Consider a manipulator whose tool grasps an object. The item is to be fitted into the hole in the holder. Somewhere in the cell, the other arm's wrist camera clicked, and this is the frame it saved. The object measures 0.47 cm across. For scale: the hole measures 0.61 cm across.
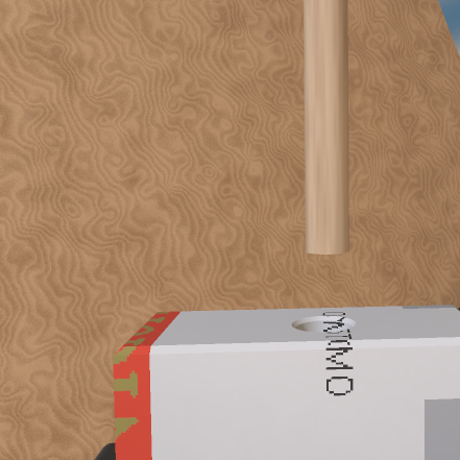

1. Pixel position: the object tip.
(327, 251)

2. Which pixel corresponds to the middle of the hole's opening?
(323, 323)

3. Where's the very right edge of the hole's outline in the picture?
(352, 323)

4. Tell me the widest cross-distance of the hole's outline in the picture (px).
56 px

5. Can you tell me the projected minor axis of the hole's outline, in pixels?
14 px

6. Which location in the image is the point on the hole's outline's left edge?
(295, 324)

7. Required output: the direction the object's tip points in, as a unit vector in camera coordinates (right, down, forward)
[0.01, 1.00, 0.05]

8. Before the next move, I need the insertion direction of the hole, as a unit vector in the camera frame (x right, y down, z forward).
[0.01, 1.00, 0.05]

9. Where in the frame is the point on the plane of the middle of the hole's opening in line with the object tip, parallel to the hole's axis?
(328, 323)

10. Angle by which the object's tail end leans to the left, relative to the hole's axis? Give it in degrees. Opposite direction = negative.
0

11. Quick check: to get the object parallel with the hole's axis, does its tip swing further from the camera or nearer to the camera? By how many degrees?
0 deg
